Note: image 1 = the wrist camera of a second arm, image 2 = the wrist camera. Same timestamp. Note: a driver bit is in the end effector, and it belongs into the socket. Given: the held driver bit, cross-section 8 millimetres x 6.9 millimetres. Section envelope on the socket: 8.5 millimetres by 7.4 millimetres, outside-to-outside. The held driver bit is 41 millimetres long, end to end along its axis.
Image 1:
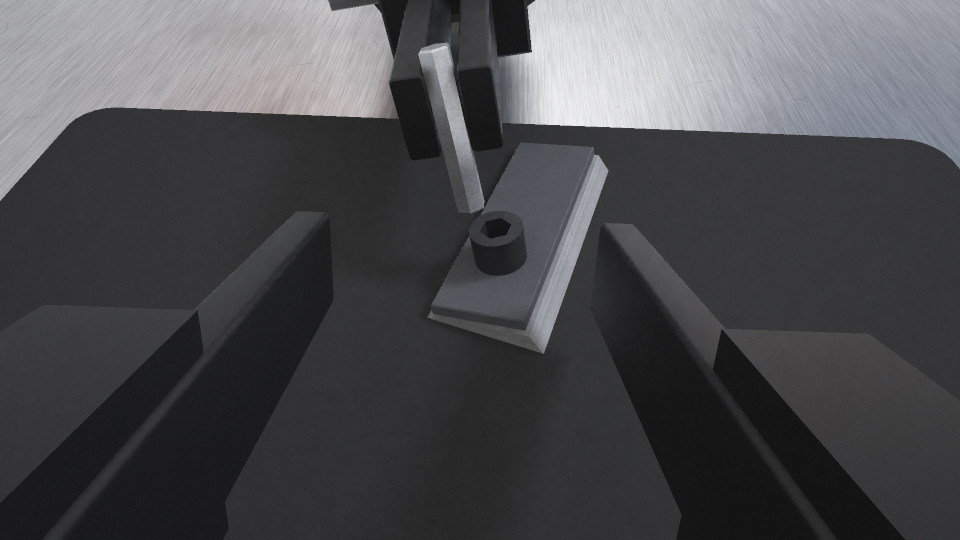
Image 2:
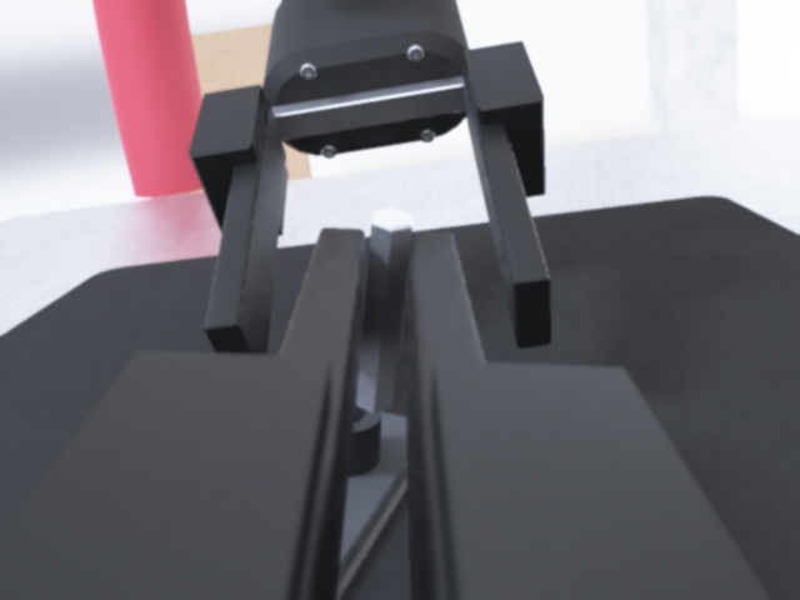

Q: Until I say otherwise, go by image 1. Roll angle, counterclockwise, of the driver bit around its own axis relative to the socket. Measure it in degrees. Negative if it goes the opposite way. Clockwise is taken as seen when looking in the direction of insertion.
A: 20.6

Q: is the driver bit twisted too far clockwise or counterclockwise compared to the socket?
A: counterclockwise

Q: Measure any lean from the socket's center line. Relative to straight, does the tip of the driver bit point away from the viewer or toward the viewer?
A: toward

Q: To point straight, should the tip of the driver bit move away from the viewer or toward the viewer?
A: away

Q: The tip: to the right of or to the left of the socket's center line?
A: left

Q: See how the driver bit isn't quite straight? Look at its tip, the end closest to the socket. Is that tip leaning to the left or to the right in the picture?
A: Right

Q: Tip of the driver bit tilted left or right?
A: Right

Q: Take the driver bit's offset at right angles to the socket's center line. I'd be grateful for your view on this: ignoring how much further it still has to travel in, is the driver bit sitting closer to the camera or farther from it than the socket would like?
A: farther

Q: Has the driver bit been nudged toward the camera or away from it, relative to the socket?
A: Away from it
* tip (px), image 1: (471, 208)
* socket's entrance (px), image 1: (495, 228)
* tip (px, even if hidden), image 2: (373, 401)
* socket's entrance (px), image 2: (346, 413)
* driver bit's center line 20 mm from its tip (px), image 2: (382, 320)
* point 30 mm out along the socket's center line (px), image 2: (348, 276)
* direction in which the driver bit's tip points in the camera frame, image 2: [-0.09, 0.83, 0.56]
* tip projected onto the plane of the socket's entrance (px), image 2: (373, 423)
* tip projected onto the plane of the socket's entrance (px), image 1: (474, 222)

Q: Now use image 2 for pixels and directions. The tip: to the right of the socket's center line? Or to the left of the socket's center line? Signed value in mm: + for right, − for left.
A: 6

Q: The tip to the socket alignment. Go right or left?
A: left

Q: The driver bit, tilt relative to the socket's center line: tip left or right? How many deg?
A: left, 2.8 deg

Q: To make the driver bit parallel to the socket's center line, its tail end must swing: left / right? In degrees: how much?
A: left, 2.8 deg
